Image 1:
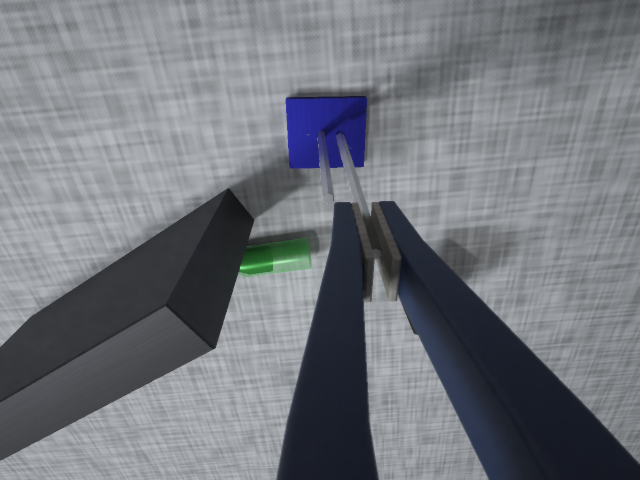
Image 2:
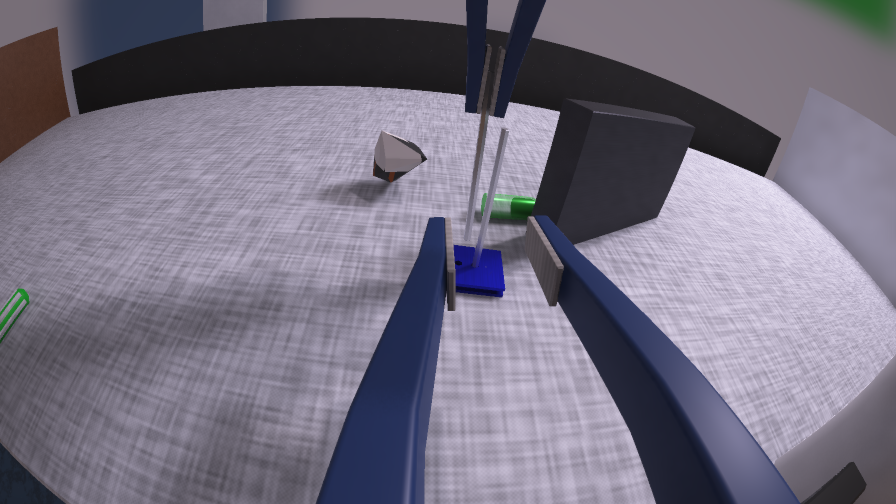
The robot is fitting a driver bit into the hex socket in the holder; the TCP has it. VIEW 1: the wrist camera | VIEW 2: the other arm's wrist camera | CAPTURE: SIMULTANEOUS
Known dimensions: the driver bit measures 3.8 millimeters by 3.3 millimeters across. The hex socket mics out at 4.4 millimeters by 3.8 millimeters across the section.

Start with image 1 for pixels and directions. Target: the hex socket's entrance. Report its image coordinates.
(340, 134)
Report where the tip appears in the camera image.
(340, 137)
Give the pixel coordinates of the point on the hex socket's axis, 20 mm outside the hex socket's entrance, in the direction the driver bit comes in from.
(344, 145)
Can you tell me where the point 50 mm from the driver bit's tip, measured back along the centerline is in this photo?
(356, 191)
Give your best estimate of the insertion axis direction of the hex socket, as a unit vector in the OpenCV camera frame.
[-0.02, -0.49, 0.87]
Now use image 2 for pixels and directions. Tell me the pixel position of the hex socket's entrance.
(458, 263)
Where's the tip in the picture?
(466, 239)
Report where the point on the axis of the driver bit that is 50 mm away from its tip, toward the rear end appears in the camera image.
(480, 142)
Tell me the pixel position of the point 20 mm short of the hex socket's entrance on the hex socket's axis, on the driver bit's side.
(464, 233)
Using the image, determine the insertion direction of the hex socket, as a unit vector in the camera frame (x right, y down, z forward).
[-0.13, 0.78, 0.62]
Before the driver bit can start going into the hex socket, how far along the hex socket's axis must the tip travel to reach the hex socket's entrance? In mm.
19 mm
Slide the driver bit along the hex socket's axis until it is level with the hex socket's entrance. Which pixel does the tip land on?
(461, 267)
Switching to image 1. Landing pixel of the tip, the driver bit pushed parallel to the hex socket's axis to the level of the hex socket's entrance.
(337, 127)
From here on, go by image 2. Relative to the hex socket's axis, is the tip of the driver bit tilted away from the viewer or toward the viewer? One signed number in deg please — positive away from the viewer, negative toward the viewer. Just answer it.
-6
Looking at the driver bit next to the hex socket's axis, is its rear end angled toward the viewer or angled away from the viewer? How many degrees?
Away, 6°
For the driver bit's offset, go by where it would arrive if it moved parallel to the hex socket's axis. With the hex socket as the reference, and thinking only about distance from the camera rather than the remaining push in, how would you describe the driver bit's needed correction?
Further from the camera
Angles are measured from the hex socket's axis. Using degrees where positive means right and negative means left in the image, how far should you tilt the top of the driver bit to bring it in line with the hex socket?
2°
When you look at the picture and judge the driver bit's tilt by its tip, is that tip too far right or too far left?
The tip is too far right.
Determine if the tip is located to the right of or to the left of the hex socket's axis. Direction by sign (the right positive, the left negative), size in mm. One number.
2
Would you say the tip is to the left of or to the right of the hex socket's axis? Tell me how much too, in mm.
Right, 2 mm
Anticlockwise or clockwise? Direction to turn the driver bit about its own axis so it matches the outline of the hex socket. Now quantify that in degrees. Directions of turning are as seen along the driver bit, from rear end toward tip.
Can't tell exactly from this view: probably between 13° clockwise and 16° anticlockwise. I'd look again from closer, or from another side.
